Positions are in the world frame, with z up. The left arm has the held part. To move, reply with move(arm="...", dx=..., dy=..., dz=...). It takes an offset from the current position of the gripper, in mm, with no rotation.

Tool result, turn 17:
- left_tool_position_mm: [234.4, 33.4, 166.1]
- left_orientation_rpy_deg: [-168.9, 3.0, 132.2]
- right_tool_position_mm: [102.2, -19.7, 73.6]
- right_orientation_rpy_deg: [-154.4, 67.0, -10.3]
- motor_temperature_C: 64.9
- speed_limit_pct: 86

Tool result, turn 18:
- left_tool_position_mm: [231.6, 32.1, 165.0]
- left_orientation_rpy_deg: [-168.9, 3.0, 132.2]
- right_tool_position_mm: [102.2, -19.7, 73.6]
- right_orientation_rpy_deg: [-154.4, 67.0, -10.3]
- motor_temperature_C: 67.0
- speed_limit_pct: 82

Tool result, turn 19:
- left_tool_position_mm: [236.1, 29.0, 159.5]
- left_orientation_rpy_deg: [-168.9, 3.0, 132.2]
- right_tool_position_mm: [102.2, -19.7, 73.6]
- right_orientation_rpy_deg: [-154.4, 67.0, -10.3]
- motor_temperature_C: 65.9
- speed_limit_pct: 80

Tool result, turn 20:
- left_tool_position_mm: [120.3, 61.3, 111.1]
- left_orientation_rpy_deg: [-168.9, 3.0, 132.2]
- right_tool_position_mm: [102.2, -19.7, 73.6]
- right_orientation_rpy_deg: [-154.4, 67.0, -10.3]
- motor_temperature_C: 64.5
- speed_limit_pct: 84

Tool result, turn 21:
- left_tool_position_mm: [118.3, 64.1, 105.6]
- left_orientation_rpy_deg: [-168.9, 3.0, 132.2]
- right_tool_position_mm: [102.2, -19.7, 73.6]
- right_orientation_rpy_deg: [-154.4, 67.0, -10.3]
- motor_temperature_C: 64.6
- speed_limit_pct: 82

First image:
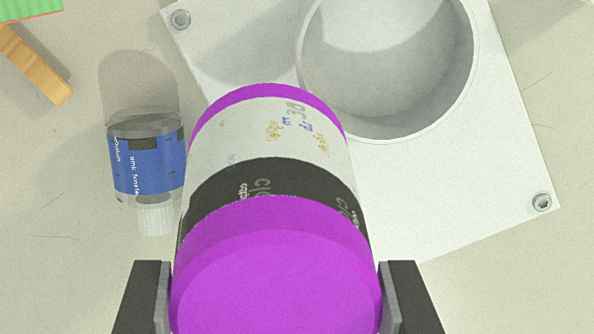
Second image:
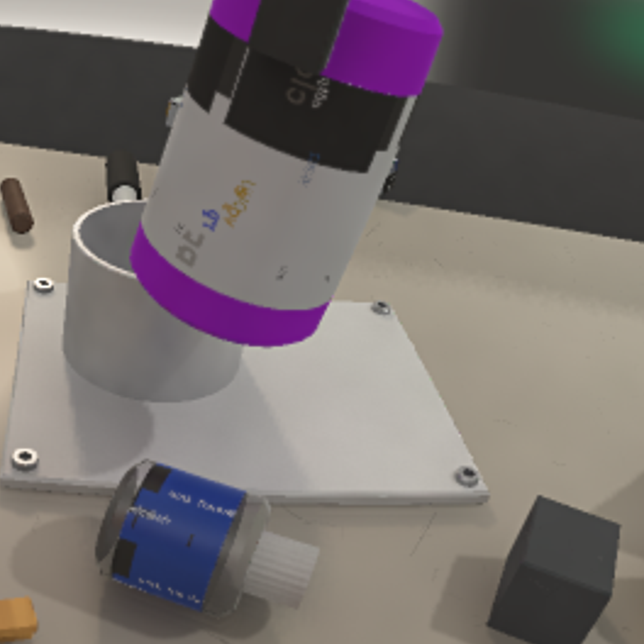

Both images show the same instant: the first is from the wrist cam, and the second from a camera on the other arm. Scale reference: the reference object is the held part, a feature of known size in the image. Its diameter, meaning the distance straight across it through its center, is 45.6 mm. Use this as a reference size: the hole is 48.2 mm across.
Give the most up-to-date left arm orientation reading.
[-168.9, 3.0, 132.2]
